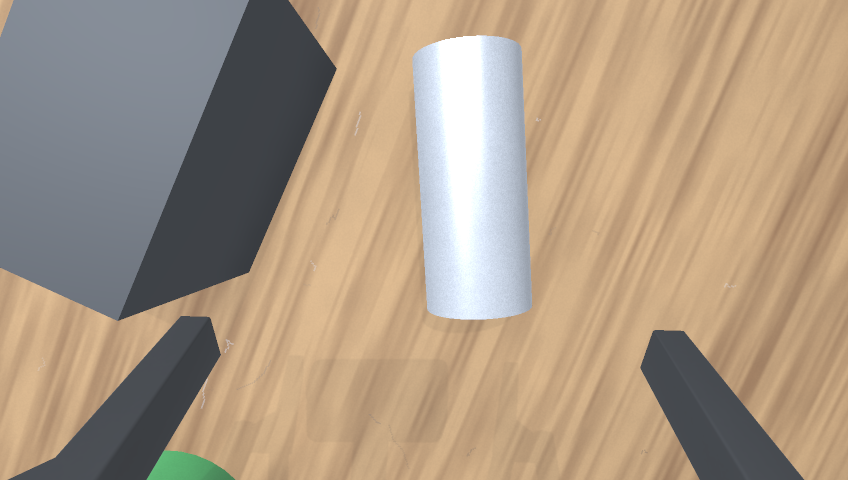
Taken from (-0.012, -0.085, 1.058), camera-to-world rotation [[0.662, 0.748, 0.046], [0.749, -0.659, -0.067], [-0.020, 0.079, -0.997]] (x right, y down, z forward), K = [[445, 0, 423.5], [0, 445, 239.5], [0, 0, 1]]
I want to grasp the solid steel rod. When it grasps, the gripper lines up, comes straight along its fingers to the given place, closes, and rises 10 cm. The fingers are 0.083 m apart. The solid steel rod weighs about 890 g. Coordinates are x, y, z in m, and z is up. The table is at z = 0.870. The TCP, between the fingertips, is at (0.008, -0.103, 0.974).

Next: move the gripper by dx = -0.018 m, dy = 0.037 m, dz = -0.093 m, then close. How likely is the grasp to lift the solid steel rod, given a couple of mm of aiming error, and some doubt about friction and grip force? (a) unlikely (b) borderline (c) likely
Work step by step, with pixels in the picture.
Open fingertips: (366, 174) and (578, 179)
Their height above the table: 0.011 m
Way in: clear.
The fingers overlap it by 0.034 m from their tips.
Width at the pads: 0.040 m
Once gripped, the pads press on it about 5° from head-on.
Weight: about 890 g
Center of mass: (472, 183)
The pads can hold that.
Answer: c

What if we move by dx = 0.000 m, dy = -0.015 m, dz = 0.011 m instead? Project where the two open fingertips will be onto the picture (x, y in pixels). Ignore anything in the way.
(120, 413) and (606, 429)

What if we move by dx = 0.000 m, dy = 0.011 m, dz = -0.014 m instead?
(283, 285) and (655, 295)

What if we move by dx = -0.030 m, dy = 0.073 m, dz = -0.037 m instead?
(404, 32) and (724, 37)
